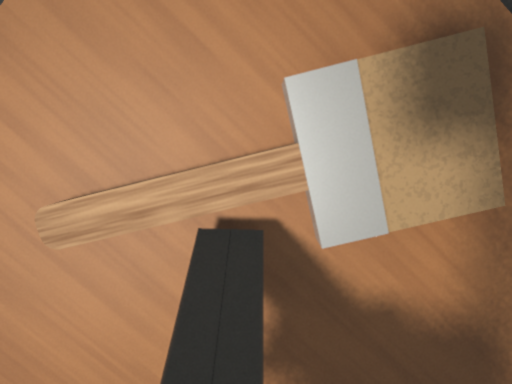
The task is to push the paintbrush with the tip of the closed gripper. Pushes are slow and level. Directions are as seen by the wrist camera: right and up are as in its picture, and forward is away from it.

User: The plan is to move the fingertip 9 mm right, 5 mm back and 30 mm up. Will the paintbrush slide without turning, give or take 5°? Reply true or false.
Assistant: false

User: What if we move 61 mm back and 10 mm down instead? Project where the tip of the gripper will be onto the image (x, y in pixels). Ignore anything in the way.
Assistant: (207, 336)

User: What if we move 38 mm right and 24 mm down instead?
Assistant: (327, 300)

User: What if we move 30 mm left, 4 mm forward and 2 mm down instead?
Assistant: (161, 242)

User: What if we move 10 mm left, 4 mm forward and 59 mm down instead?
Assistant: (207, 380)
